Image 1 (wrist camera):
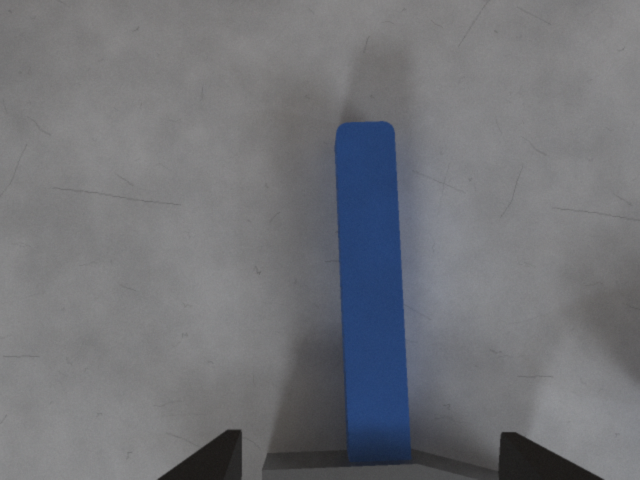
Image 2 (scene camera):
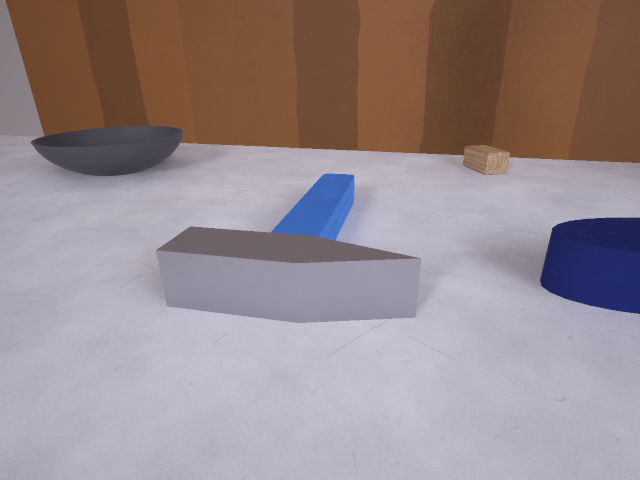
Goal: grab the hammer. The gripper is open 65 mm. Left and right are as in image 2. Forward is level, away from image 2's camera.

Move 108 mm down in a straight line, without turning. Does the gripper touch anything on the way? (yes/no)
no
